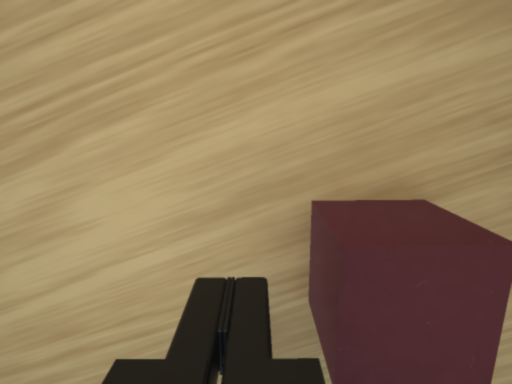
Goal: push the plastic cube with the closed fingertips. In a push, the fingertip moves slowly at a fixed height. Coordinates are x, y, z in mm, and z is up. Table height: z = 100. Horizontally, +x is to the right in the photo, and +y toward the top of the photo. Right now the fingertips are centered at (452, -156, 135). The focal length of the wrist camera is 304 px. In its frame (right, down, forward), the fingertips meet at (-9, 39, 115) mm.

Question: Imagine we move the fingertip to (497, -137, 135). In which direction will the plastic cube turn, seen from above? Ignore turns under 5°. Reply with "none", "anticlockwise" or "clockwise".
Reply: clockwise

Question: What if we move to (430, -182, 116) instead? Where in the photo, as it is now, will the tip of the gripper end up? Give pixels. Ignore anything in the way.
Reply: (189, 320)

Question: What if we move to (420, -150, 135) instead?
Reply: (145, 279)

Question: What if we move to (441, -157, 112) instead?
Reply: (211, 268)
